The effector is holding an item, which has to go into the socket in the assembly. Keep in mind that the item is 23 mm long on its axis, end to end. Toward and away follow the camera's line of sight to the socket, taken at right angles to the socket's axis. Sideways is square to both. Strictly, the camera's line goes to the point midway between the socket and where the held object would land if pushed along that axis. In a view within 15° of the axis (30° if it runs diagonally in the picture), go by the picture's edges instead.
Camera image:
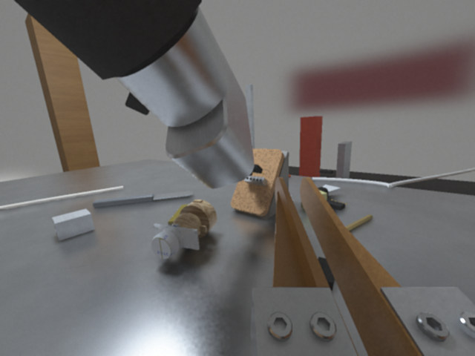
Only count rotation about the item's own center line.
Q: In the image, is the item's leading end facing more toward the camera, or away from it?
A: away
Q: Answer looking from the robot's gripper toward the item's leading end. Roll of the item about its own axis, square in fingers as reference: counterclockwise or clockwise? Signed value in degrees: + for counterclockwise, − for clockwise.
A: -29
